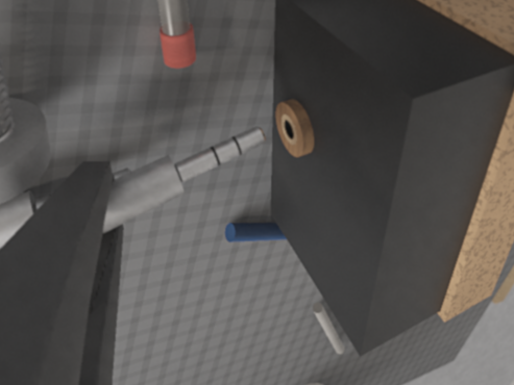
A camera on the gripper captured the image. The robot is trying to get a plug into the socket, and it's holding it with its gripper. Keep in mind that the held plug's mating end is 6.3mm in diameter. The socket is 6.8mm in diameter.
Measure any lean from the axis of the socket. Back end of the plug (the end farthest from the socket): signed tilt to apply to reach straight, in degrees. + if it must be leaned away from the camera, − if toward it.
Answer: -6.0°
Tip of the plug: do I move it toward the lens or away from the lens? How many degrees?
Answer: Away from the lens, 6.0°
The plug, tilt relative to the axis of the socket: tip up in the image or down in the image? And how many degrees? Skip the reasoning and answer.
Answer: Up, 6.6°
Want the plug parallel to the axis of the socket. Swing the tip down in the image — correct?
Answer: Yes
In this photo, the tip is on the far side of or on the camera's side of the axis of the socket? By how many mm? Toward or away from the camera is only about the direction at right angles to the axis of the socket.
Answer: Far side, 1.2 mm
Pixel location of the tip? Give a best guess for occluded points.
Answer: (262, 133)
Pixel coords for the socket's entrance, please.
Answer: (288, 129)
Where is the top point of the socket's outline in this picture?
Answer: (285, 119)
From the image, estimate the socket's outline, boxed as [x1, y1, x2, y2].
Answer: [284, 119, 294, 139]
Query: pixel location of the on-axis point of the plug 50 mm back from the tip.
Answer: (112, 203)
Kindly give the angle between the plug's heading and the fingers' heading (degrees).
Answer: 64.0°
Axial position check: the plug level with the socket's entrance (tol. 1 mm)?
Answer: No
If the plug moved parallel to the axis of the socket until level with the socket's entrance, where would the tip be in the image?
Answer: (286, 125)
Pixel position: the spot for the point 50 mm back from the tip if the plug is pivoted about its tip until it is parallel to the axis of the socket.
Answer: (106, 184)
